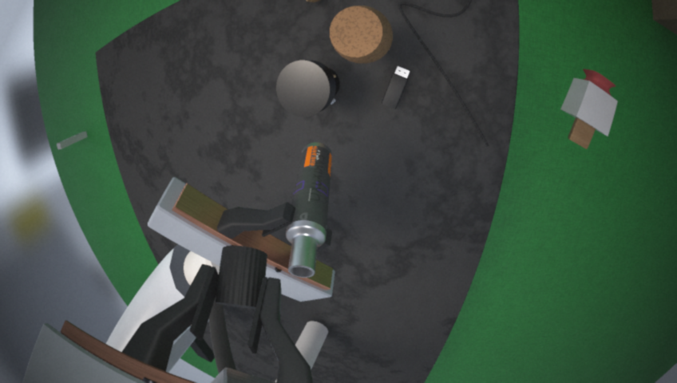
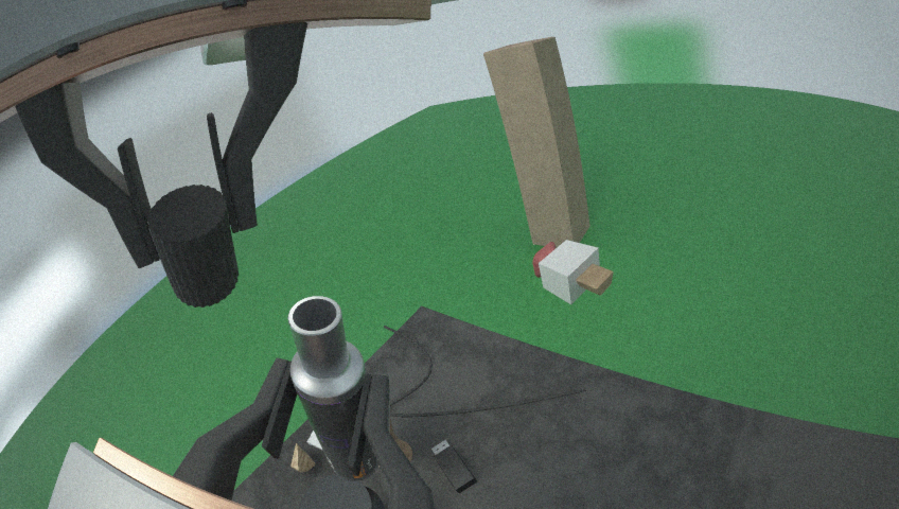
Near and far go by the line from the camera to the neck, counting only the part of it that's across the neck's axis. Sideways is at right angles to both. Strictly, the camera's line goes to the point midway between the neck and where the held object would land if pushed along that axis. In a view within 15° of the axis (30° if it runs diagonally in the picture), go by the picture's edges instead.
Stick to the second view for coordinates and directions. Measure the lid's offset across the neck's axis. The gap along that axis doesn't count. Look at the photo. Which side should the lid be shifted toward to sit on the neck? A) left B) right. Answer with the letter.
B
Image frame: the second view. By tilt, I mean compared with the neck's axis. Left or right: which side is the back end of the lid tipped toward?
Right
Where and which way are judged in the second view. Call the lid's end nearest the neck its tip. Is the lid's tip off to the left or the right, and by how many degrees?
The left, 4°
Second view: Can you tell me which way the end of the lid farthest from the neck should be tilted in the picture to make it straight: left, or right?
Left
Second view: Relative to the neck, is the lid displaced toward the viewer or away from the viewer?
Away from the viewer
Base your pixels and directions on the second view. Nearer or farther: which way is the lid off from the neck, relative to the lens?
Farther
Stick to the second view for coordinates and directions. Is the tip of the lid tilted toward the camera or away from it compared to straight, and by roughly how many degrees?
Away from the camera, 14°
